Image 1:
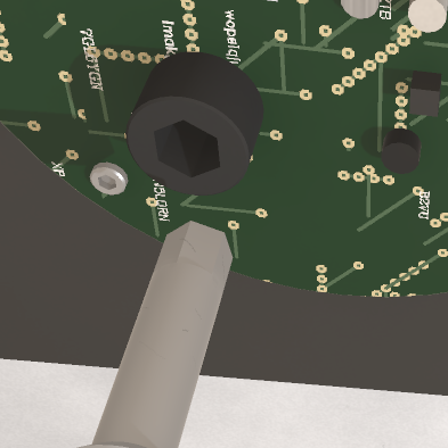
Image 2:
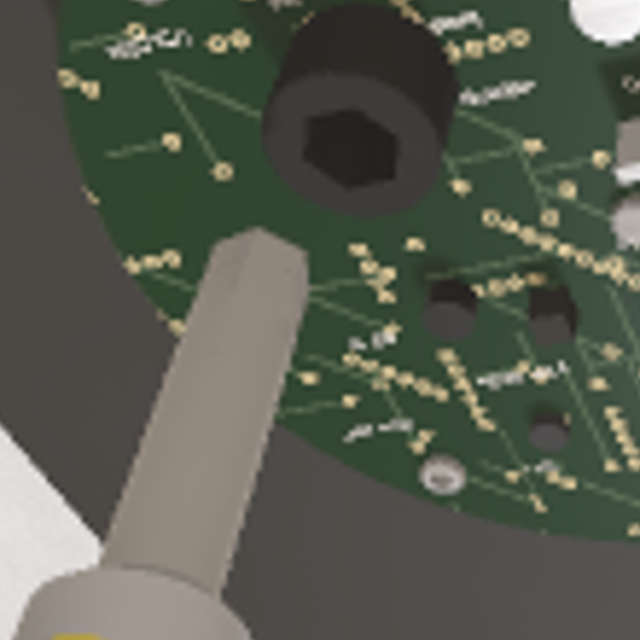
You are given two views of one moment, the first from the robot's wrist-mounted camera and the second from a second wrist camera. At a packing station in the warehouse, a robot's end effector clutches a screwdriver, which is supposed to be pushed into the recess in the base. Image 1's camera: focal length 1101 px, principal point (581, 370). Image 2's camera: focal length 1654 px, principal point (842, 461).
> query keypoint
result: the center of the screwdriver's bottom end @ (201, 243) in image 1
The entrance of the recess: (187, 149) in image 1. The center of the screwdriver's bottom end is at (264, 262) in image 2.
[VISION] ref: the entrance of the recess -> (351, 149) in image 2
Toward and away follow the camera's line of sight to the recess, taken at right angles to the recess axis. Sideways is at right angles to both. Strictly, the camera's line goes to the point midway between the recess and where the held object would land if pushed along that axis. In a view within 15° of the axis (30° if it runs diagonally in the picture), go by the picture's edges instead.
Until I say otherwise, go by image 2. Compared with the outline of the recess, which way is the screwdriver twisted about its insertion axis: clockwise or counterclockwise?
It's twisted counterclockwise.

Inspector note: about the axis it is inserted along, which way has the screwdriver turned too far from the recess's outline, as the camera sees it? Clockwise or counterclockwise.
counterclockwise

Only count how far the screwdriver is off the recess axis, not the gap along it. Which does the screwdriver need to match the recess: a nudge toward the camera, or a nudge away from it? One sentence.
It needs a nudge toward the camera.

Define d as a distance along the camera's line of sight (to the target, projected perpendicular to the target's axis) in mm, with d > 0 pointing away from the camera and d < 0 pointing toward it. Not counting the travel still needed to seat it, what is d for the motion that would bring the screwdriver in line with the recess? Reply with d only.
-8.2

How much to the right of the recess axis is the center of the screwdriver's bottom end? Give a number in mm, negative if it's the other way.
-4.5

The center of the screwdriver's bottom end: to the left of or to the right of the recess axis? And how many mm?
4.5 mm left

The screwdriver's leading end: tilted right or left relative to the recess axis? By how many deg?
0°

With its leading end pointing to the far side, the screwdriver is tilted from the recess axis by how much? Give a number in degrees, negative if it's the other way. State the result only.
0
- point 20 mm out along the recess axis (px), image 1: (155, 233)
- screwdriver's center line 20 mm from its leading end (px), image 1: (170, 337)
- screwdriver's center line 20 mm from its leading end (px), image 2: (217, 404)
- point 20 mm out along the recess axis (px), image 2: (312, 275)
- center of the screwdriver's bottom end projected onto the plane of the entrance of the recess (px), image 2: (288, 192)
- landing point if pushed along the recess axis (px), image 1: (216, 197)
